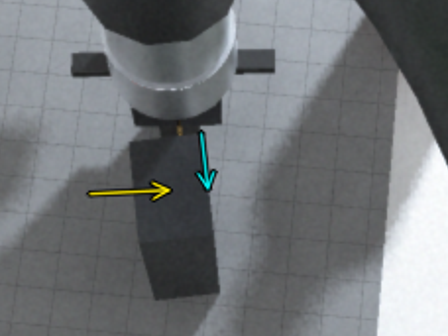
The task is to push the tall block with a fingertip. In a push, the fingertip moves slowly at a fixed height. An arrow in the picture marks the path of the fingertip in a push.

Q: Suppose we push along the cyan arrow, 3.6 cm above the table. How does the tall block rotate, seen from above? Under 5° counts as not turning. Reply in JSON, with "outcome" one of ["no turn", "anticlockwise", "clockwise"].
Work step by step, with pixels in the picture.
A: The push goes from (201, 133) to (207, 188).
In the picture, it goes mostly down.
The center of mass is at (177, 222). Projected to the push's height, it's at (178, 229).
The push's line passes right of the center of mass.
Pushing down, right of the center of mass, turns it clockwise.
Answer: {"outcome": "clockwise"}
